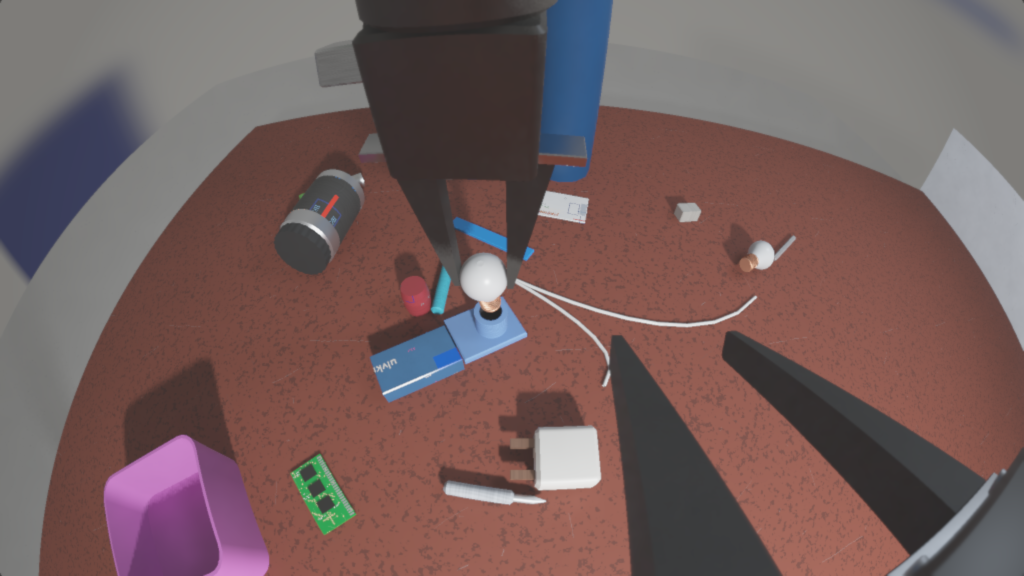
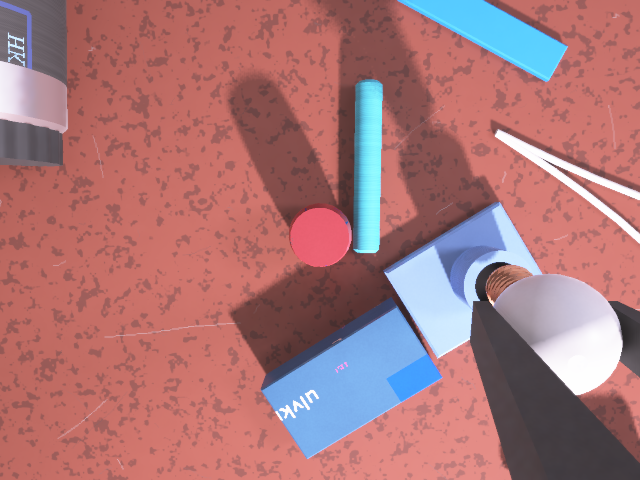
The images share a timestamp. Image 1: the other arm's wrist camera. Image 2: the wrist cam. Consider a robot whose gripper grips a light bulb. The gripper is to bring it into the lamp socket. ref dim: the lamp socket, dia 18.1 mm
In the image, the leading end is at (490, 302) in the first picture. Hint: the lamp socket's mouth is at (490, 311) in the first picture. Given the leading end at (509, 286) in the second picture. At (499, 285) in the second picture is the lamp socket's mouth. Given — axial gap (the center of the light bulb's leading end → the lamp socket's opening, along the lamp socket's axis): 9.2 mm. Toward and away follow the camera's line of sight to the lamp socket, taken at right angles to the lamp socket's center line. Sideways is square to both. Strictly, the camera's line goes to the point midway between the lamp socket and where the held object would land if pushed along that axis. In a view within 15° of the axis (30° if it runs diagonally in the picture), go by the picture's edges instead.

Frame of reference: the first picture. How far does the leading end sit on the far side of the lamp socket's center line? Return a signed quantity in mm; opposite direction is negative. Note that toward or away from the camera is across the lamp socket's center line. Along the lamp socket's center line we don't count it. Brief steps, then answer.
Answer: The first picture: leading end at (490, 302), lamp socket at (490, 311)
The second picture: leading end at (509, 286), lamp socket at (499, 285)
Let g be the gap along the axis, d the offset away from the first picture's camera, and s the offset to the right in the first picture
s ≈ 0.1 mm
In the first picture it looks 6.6 mm out along the axis: 0.58 g + 0.81 d = 6.6
In the second picture it looks 2.9 mm out along the axis: 0.39 g - 0.52 d + 0.76 s = 2.9
Solving: g = 9.3 mm, d = 1.5 mm
Answer: 1.5

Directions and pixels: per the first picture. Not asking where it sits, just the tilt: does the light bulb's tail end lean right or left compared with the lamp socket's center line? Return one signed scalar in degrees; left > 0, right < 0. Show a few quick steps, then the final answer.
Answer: Leading end at (490, 302)
50 mm back along its center line: (481, 266)
If it were straight, that would be at (488, 256)
The difference has a component of 7.5 px left
At about 1.54 px/mm, that's 7.5 / 1.54 = 4.9 mm
Its tail end leans asin(4.9 / 50) = 6° that way, so its leading end points right
Answer: 6

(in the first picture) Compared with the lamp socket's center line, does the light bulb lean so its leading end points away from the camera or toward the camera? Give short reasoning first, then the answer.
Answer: If it were straight, the light bulb would be seen about 37° from end-on
It's seen about 29° from end-on
Its tail end leans 37 - 29 = 8° toward the camera, so its leading end points away from the camera
Answer: Away
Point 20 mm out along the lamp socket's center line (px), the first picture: (489, 295)
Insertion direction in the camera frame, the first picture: [-0.01, 0.63, 0.77]
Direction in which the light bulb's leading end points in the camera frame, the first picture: [0.07, 0.50, 0.86]
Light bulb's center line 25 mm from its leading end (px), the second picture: (535, 315)
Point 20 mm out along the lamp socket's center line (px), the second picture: (522, 297)
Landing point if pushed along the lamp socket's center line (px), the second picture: (499, 281)
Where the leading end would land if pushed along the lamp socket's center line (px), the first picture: (490, 309)
